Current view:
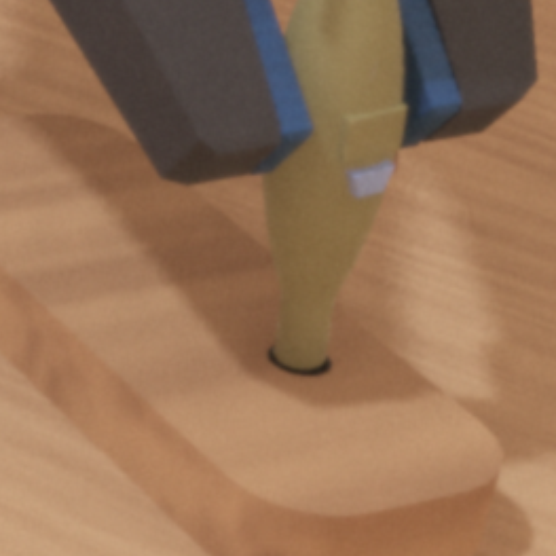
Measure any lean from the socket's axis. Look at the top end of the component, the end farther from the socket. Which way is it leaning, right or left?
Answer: Left

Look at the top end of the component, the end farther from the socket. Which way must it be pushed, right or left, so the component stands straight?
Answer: Right

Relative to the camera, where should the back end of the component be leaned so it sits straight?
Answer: Away from the camera

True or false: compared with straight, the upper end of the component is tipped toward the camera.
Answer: True

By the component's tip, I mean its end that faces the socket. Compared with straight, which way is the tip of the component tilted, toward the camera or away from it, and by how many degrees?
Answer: Away from the camera, 3.1°
